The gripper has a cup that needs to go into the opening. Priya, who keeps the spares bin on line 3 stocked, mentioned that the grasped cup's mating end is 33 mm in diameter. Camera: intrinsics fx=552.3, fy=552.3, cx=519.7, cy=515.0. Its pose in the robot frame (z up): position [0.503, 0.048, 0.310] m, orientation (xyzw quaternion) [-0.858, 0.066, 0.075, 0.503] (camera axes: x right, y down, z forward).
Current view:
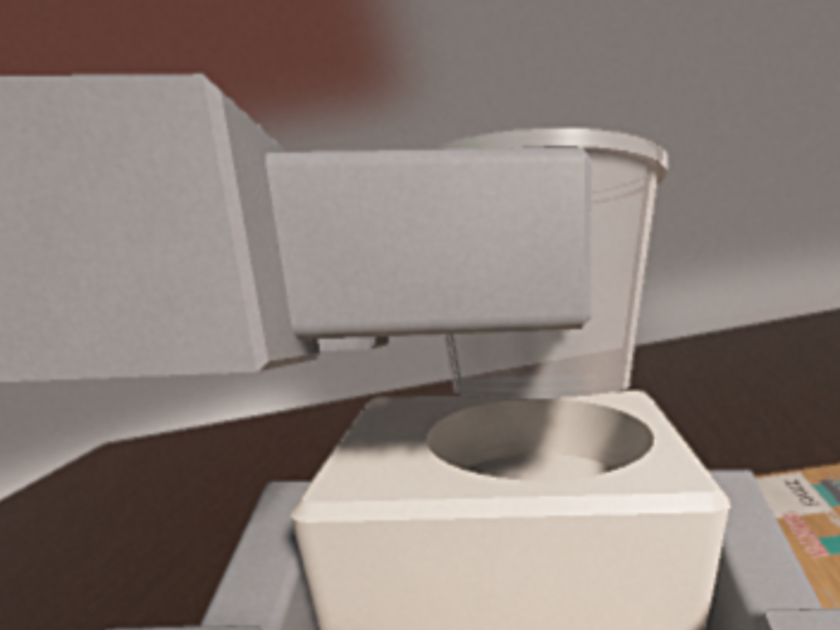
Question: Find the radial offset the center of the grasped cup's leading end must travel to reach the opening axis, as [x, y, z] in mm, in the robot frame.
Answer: [0.0, 3.0, 0.0]
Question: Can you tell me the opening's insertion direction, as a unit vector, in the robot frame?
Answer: [-0.18, 0.00, -0.98]
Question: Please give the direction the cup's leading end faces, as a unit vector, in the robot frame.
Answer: [-0.16, -0.18, -0.97]
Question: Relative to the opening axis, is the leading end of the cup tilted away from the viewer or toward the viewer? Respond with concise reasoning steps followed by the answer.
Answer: If it were straight, the cup would be seen about 74° from end-on
It's seen about 84° from end-on
Its back end leans 84 - 74 = 10° away from the viewer, so its leading end points toward the viewer
Answer: Toward
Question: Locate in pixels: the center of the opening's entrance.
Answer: (539, 432)
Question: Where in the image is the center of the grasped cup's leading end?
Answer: (540, 387)
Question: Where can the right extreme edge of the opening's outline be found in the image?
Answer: (652, 432)
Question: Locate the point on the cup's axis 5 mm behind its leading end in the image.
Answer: (540, 360)
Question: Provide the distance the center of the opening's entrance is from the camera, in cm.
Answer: 11.5 cm
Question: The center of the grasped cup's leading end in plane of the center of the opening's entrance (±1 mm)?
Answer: No
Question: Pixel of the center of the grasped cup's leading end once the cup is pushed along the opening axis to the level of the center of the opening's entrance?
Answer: (540, 437)
